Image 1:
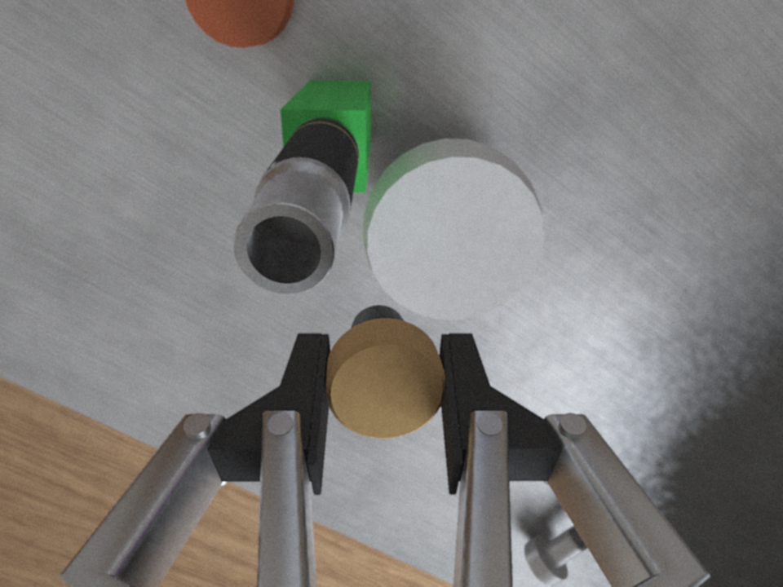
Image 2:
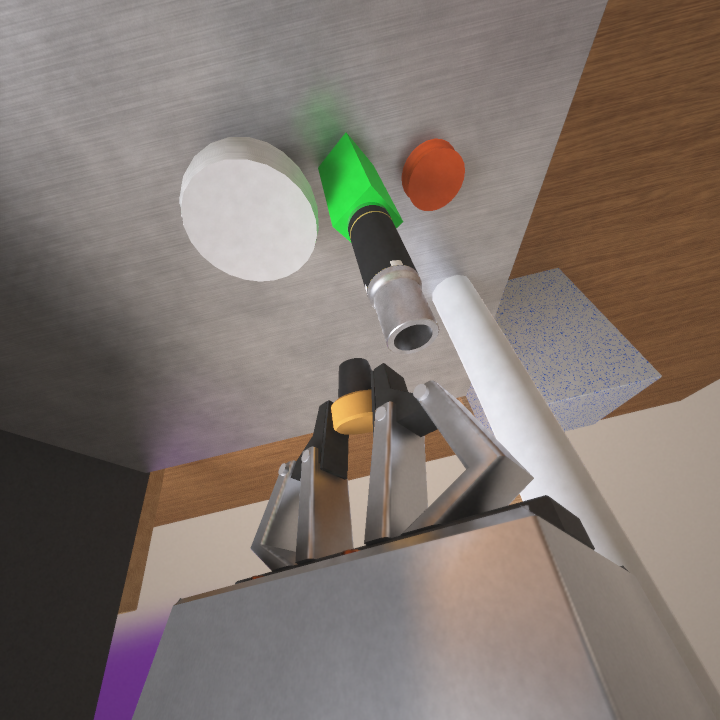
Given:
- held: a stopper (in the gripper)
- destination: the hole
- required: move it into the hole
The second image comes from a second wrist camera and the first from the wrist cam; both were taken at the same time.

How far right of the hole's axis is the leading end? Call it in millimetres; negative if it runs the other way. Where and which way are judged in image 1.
26.2
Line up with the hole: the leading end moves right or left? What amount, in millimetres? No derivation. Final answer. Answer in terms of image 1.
left, 26.2 mm
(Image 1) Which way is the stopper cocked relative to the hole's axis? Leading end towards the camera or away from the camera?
away
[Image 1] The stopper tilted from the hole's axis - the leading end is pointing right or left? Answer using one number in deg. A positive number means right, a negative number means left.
-4
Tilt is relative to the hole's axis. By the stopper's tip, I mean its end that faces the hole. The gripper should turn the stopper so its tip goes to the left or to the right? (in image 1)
So the tip goes to the right.
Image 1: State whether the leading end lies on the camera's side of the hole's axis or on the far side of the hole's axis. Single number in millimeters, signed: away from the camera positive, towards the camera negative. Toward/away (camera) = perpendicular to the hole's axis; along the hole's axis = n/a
12.5
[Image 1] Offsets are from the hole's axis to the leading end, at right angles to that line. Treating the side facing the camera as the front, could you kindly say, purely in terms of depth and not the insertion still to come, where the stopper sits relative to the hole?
Behind it
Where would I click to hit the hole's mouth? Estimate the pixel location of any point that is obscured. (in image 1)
(283, 250)
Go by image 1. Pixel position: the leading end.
(378, 329)
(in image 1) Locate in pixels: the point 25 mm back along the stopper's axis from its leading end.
(386, 387)
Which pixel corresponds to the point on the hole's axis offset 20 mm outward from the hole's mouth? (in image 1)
(268, 289)
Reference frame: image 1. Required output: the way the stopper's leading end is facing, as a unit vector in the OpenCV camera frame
[-0.08, -0.40, 0.91]
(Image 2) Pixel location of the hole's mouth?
(413, 338)
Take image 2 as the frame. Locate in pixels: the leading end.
(353, 365)
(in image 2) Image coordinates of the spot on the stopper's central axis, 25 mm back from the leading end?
(364, 420)
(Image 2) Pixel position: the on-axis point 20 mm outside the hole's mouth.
(427, 374)
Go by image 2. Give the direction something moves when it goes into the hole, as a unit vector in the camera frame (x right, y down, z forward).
[-0.19, -0.79, 0.58]
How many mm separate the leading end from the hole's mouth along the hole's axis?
7.8 mm
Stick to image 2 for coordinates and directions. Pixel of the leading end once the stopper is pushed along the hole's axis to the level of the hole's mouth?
(350, 351)
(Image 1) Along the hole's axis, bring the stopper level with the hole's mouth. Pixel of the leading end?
(378, 313)
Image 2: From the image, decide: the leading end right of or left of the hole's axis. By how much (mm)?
left, 28.8 mm
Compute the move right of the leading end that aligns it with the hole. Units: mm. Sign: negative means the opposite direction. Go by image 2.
28.8
